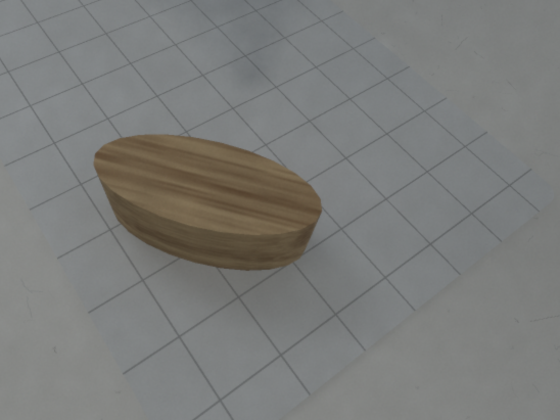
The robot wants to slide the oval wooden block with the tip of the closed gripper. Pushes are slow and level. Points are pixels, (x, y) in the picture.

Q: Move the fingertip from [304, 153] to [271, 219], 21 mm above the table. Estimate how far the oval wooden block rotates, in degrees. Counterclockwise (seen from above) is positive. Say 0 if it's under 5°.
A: -22
